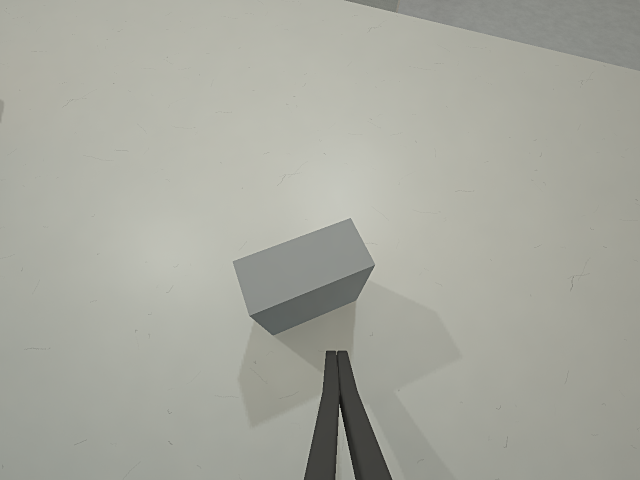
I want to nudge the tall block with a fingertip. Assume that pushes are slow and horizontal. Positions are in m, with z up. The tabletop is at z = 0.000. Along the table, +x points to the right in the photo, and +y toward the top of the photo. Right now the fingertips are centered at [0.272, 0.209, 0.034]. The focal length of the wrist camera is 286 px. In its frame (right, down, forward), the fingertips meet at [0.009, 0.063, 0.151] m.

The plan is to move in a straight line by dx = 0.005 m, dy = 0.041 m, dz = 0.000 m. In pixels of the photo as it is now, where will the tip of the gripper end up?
[342, 283]

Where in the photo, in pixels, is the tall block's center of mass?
[306, 284]

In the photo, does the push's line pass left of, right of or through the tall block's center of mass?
Right of it

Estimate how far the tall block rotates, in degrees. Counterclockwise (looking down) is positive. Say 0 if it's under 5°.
21

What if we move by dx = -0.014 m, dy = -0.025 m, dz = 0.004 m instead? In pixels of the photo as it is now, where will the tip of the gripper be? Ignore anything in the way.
[308, 414]

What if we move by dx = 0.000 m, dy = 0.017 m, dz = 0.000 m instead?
[335, 324]

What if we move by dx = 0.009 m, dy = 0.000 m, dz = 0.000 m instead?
[354, 358]

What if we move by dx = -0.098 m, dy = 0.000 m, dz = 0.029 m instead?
[114, 355]

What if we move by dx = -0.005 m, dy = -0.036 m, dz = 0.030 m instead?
[330, 457]

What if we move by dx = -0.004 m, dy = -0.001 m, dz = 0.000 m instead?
[328, 360]
